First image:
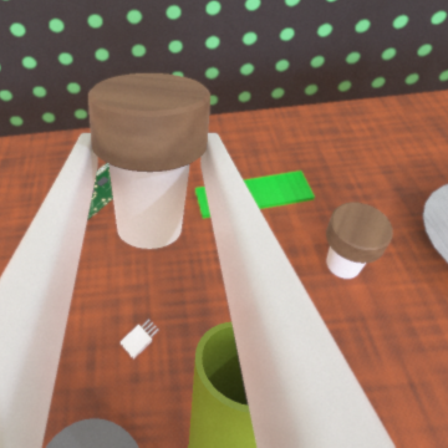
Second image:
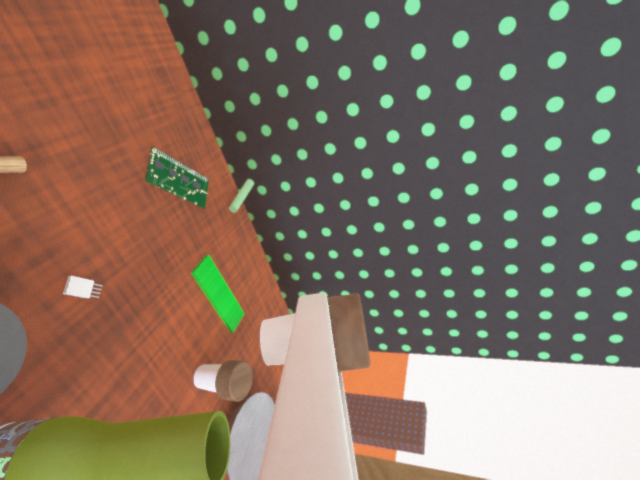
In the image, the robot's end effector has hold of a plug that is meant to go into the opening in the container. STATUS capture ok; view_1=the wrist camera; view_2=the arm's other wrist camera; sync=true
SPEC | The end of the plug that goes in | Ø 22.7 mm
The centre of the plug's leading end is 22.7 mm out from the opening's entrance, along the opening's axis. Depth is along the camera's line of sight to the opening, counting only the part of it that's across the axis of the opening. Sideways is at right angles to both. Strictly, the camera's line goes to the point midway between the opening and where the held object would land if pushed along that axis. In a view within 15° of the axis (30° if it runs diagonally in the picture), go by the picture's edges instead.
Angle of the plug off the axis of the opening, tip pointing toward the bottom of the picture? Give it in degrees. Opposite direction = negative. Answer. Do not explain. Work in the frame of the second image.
0.0
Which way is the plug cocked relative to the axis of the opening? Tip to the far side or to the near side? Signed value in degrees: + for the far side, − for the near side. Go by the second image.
0.0
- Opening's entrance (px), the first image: (246, 362)
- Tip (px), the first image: (149, 227)
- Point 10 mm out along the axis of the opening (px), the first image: (250, 336)
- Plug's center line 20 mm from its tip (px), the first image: (149, 171)
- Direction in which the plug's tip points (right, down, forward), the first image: [0.00, 0.89, 0.45]
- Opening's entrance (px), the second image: (218, 447)
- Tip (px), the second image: (266, 342)
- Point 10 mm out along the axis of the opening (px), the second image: (241, 445)
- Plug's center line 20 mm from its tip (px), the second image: (310, 336)
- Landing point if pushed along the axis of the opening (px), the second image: (217, 348)
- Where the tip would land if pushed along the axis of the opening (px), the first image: (149, 283)
